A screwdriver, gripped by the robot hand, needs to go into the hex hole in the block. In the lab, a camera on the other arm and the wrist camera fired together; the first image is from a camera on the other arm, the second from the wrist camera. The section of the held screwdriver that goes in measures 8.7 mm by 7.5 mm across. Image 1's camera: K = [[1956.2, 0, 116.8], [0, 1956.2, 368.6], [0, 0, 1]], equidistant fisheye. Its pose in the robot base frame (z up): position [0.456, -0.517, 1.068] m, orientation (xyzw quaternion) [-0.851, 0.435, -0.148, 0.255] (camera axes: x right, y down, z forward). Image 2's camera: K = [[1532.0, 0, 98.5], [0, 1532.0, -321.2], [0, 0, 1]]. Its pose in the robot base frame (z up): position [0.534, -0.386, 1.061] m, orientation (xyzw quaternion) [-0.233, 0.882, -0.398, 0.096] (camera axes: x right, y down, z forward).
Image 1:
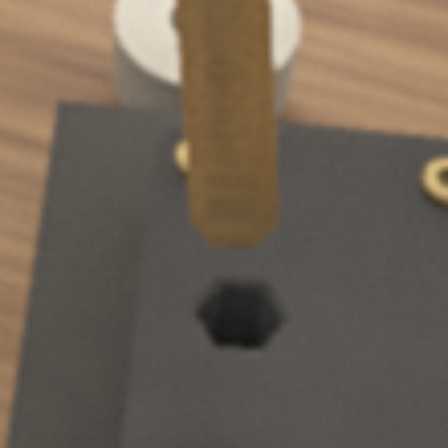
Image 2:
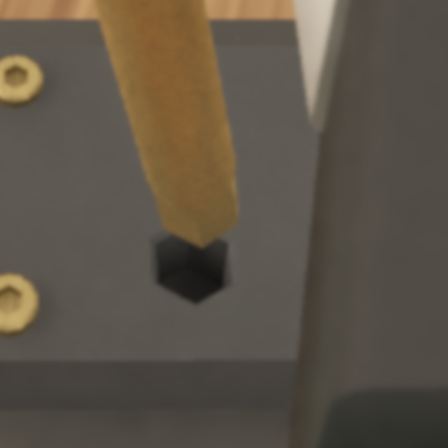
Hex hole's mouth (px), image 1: (240, 313)
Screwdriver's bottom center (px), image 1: (234, 225)
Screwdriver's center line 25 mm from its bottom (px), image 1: (224, 16)
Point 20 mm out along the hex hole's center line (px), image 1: (257, 191)
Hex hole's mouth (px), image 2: (193, 260)
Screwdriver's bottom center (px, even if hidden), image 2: (200, 206)
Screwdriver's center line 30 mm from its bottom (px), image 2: (166, 69)
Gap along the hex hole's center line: 14 mm
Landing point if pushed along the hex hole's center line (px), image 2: (192, 275)
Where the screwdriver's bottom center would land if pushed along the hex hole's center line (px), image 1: (224, 310)

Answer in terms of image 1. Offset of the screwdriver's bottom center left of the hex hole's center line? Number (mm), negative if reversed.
2

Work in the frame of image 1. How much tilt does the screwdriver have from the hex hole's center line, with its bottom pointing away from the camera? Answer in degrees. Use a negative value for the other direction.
-9

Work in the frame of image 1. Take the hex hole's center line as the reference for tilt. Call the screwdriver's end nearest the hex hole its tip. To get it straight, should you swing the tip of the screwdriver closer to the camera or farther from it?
farther

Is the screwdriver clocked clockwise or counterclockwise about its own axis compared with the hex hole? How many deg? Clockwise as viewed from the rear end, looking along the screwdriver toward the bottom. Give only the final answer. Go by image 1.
0°

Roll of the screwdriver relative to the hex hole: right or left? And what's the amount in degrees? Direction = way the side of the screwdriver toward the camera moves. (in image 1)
0°

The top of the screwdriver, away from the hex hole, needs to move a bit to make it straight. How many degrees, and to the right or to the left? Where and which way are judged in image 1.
8° to the right

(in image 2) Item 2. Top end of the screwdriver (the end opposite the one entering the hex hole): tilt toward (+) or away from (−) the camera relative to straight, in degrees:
9°

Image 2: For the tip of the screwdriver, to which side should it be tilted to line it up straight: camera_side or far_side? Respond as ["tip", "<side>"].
["tip", "camera_side"]
